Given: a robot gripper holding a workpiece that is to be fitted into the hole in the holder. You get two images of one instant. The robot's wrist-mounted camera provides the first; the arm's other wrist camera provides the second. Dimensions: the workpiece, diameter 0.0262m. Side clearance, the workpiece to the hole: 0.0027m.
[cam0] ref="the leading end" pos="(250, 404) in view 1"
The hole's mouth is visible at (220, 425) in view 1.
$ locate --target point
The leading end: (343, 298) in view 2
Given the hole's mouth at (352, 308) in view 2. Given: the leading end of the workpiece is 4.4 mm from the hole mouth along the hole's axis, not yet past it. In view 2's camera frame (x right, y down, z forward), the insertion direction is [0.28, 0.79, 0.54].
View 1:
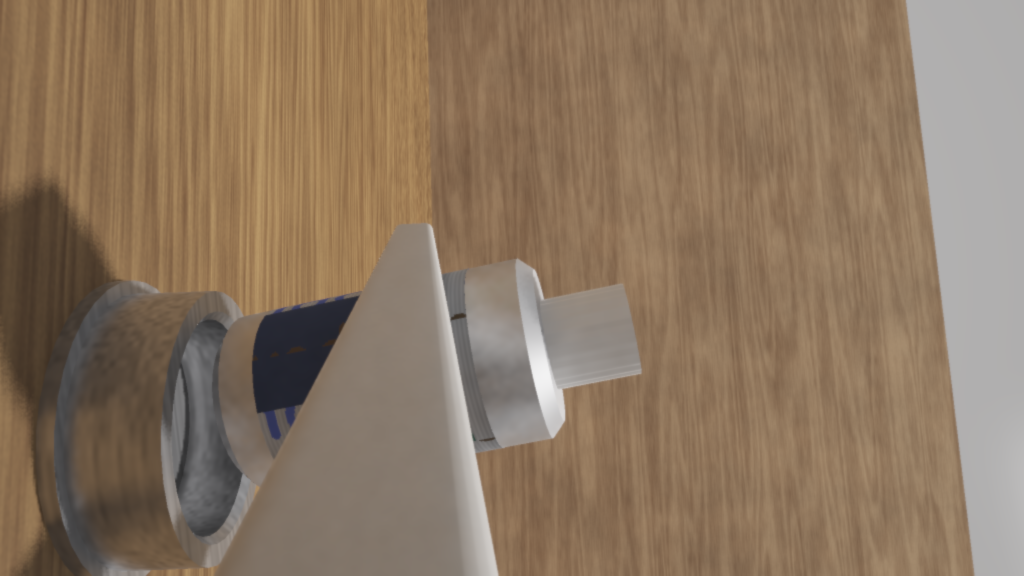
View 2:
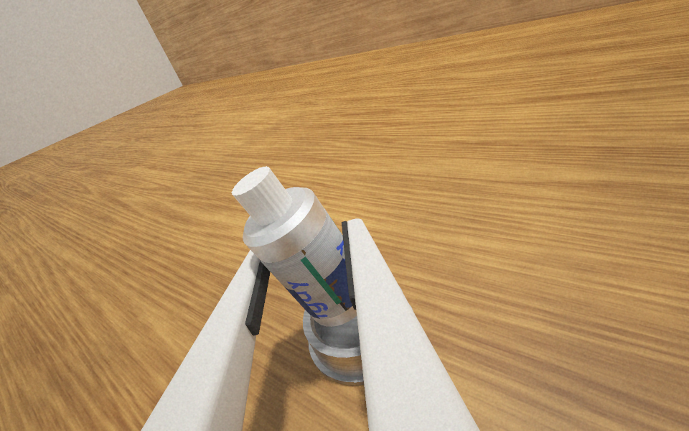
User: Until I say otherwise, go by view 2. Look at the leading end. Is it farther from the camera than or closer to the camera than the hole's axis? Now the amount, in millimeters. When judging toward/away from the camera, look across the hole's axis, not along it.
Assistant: farther, 2.5 mm

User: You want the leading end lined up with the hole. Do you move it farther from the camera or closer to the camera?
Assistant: closer

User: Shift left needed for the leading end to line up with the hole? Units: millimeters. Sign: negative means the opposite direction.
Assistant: -1.6

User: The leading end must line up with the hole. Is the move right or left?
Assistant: right

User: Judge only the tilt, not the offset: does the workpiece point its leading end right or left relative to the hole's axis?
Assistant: right

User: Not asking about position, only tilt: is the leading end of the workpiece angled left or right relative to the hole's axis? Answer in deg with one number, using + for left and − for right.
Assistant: -11
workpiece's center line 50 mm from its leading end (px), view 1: (578, 338)
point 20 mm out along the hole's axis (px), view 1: (354, 419)
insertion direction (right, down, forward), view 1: [-1.00, 0.04, -0.01]
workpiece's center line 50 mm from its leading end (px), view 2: (266, 200)
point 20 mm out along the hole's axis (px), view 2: (337, 271)
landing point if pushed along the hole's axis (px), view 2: (346, 305)
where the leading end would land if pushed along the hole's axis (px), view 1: (221, 405)
